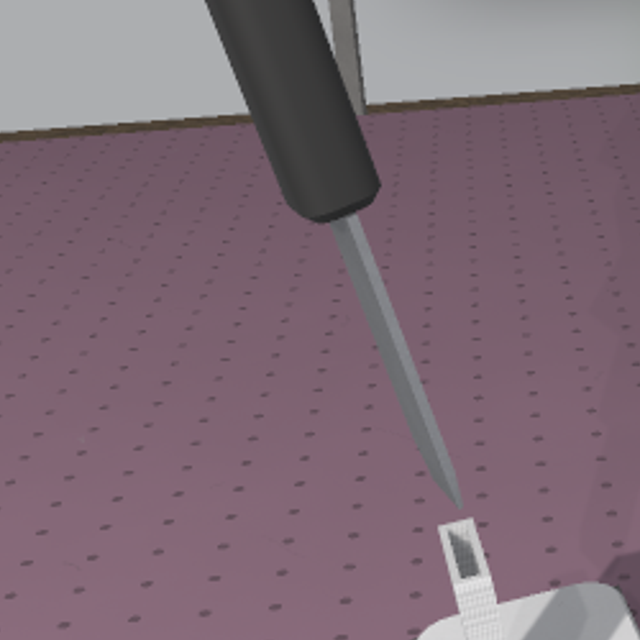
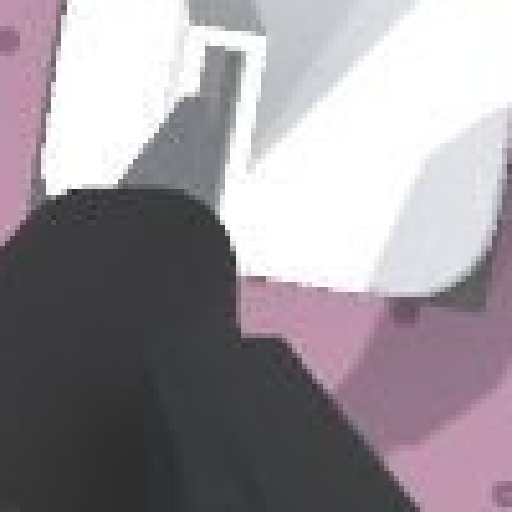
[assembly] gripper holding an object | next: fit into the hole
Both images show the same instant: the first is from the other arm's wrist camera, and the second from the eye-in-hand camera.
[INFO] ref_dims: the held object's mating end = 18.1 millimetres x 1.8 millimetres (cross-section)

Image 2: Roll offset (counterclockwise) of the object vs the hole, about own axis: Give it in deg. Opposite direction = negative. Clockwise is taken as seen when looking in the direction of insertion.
11
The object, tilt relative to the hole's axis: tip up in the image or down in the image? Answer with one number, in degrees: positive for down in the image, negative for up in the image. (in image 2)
1
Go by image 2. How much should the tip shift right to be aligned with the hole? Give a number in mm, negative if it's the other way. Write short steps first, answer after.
Tip at [208, 191], hole at [207, 160]
Gap along the axis ≈ 12.0 mm
Pushed straight in, it lands at [204, 165]
Its miss has a component of 2.8 px left
Scale that way ≈ 11.68 px/mm
Offset = 2.8 / 11.68 = 0.2 mm
So: 0.2
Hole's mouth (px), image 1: [463, 550]
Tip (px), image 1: [448, 493]
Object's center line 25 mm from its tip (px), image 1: [401, 370]
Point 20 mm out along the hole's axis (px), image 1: [439, 452]
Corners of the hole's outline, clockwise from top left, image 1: [446, 528], [465, 523], [481, 573], [460, 579]
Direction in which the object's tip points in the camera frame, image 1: [0.29, 0.84, 0.46]
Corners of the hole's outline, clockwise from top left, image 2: [205, 44], [247, 50], [210, 276], [167, 269]
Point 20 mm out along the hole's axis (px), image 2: [213, 203]
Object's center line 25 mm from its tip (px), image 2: [178, 246]
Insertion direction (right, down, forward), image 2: [0.09, -0.11, 0.99]
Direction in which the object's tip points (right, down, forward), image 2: [0.20, -0.09, 0.98]
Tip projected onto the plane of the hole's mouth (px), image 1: [462, 551]
